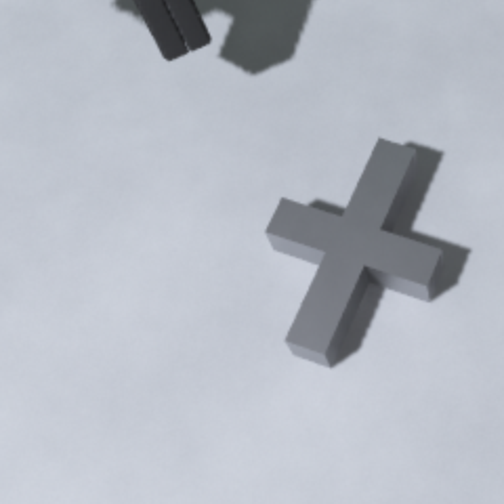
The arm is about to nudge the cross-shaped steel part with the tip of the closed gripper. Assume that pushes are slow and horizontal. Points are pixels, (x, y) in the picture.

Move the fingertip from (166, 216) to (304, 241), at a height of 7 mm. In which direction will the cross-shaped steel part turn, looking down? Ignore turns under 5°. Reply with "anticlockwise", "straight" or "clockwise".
straight
